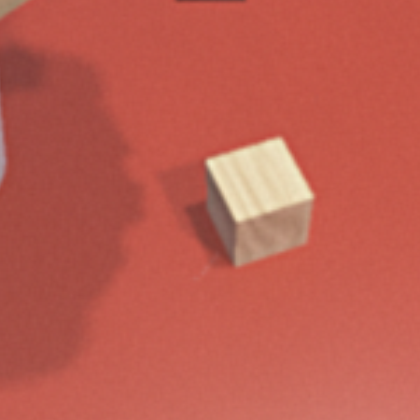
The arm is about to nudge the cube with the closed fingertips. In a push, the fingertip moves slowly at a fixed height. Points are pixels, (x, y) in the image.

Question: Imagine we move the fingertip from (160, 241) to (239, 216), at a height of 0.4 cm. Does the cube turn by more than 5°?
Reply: Yes.
